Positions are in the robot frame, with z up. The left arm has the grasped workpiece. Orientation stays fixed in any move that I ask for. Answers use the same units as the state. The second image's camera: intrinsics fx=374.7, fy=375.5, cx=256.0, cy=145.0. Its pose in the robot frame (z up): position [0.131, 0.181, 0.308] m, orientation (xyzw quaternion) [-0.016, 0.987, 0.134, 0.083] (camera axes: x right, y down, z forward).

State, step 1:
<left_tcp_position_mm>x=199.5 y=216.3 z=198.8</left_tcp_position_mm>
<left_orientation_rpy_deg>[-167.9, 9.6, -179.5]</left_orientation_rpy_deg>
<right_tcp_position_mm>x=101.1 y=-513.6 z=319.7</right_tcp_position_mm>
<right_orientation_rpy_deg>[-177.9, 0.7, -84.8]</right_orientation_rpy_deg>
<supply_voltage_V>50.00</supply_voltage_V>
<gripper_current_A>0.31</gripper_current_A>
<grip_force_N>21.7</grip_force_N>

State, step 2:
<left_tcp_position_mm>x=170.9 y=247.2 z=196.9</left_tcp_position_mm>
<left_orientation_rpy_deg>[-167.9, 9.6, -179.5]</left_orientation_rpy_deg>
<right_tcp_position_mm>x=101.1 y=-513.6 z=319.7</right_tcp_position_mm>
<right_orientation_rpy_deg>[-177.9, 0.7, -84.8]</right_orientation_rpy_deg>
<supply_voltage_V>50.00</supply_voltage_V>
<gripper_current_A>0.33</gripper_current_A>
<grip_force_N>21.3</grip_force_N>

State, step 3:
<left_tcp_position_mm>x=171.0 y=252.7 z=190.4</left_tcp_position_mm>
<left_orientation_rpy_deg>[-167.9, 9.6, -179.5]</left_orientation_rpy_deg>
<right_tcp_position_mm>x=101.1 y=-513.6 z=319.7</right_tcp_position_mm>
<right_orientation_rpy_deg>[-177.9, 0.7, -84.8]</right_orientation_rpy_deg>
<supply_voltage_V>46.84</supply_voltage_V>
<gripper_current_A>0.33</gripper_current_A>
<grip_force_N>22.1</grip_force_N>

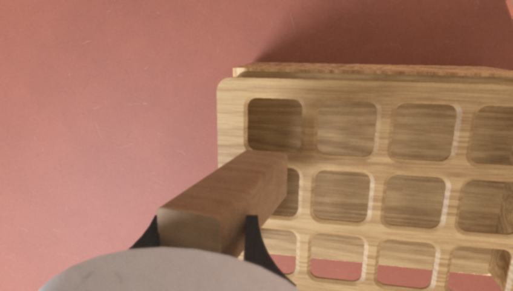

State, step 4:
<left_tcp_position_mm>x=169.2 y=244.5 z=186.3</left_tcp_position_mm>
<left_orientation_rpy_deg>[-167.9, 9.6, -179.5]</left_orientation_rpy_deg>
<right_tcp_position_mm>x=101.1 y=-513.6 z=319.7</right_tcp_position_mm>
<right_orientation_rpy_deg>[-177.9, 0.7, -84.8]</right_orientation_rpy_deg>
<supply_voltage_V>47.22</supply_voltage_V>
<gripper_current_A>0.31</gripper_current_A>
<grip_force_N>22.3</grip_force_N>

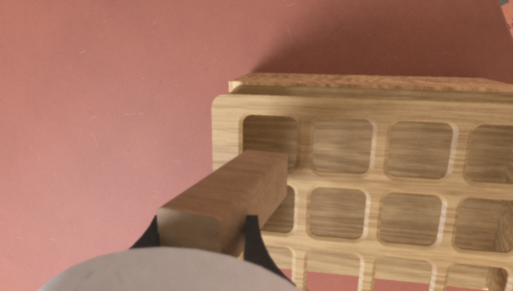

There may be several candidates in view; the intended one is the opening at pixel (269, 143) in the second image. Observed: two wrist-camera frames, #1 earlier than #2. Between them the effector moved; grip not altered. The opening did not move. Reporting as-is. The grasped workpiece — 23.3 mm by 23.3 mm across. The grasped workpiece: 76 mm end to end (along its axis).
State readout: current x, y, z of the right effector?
x=101.1 y=-513.6 z=319.7
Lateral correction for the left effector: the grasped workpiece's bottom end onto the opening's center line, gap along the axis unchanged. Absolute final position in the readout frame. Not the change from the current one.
x=168.9 y=231.2 z=186.3
